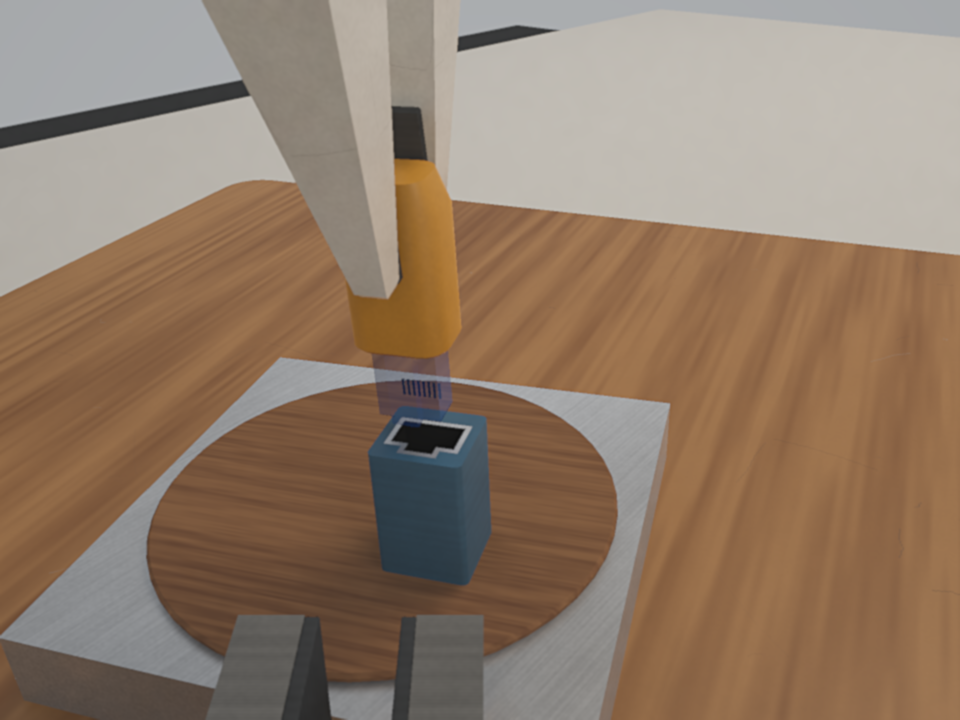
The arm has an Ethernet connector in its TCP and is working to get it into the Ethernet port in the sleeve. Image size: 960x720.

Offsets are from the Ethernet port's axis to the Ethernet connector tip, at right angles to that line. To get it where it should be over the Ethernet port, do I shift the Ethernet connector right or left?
right
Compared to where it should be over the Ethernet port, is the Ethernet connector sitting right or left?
left
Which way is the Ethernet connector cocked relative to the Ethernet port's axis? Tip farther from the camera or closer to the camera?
Farther
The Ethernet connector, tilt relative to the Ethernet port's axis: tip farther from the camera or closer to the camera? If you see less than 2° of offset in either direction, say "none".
Farther
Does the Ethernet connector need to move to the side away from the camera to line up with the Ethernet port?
No
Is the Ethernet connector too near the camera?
No
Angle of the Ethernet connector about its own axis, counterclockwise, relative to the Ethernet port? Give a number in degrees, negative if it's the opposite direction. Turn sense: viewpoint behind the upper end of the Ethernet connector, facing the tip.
0.0
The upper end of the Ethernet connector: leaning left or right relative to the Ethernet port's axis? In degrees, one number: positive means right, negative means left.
-1.1
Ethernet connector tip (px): (416, 408)
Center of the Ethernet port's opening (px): (428, 435)
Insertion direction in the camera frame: [0.04, 0.87, 0.48]
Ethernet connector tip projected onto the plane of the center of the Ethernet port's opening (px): (418, 427)
